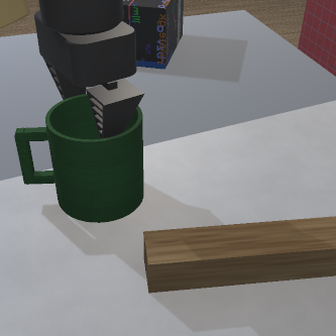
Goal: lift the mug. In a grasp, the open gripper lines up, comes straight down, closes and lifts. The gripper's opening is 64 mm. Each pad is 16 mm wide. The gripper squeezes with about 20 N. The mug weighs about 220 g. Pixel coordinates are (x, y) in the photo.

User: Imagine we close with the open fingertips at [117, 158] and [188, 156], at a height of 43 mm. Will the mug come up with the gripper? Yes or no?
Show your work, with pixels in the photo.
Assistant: Way in: clear.
The fingers overlap it by 43 mm from their tips.
Width at the pads: 6 mm
Once gripped, the pads press on it head-on.
Weight: about 220 g
Center of mass: [91, 163], 45 mm horizontally from the middle of where it's gripped
The pads can hold that.
Answer: Yes
